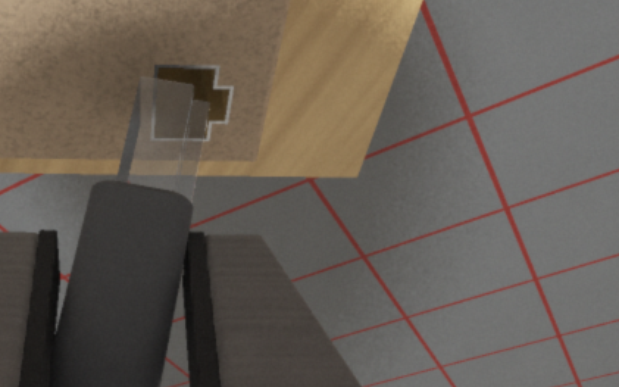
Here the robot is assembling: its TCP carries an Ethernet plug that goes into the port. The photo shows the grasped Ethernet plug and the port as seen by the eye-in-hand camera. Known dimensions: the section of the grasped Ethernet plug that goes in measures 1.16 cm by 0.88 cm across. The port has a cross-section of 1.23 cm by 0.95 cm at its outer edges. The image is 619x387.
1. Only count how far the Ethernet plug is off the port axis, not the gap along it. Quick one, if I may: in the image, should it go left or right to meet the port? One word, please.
right
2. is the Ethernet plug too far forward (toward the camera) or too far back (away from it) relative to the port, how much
too far forward, 3 mm
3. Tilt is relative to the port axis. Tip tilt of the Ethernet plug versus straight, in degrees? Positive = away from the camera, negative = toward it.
-17°
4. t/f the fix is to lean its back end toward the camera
true
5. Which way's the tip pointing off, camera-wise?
Toward the camera.
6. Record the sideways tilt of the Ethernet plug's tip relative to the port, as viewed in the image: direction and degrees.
Right, 13°
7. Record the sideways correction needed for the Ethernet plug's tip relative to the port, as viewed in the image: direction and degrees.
Left, 13°
